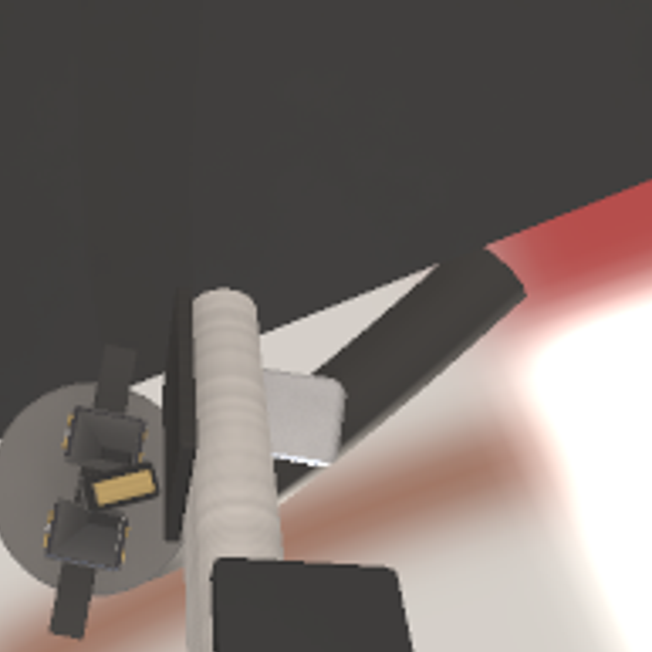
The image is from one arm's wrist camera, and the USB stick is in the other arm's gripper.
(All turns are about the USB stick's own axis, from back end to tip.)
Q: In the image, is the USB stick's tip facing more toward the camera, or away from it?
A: toward
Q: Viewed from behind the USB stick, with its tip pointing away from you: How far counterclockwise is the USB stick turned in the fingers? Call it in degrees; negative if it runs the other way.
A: -25.0
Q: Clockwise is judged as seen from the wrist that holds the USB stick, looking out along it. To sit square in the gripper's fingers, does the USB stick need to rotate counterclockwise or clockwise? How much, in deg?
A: counterclockwise, 25.0°
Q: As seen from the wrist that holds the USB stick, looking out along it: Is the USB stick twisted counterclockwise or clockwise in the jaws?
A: clockwise
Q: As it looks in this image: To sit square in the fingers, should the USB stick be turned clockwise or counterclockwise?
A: clockwise
